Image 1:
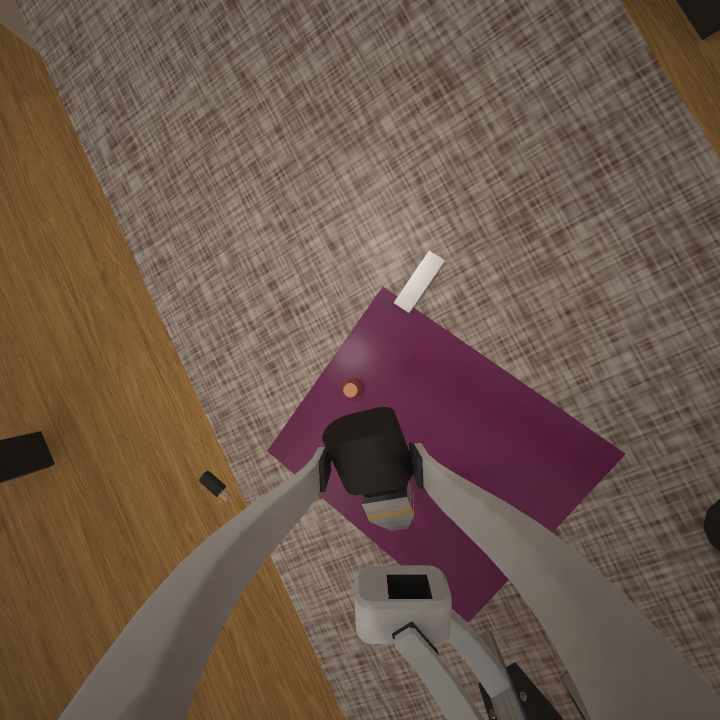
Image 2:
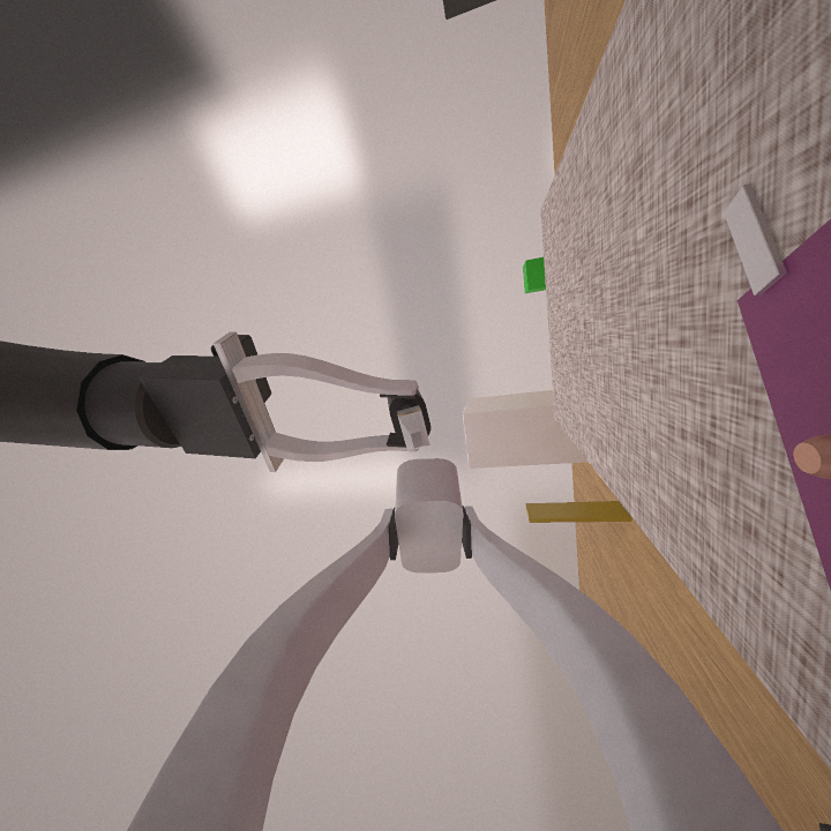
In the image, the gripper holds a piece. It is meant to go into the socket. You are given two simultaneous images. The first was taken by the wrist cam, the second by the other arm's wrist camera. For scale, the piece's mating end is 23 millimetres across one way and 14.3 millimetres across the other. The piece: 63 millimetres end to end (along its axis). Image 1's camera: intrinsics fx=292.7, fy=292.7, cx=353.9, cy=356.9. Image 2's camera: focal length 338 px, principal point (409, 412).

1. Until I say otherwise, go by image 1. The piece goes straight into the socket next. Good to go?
No. Swing the piece's rear end 17° right and 11° away from the camera, pivoting on its leading end. Twist it 10° counterclockwise, as seen from its rear end. Shift the piece 4.6 mm right and 3.1 mm away from the camera. Then slide it straight in.
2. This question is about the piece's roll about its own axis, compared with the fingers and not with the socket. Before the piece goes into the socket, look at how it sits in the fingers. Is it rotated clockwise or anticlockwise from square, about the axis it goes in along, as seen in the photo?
It's rotated clockwise from square.
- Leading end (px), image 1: (399, 524)
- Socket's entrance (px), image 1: (408, 586)
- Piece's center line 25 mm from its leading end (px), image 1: (384, 488)
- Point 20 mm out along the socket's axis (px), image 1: (408, 554)
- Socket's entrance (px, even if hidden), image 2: (422, 489)
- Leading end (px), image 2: (417, 439)
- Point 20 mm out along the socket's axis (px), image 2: (421, 458)
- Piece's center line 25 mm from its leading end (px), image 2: (412, 424)
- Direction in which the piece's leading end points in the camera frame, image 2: [0.11, 0.32, -0.94]
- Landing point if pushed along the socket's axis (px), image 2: (418, 496)
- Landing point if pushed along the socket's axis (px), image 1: (400, 590)
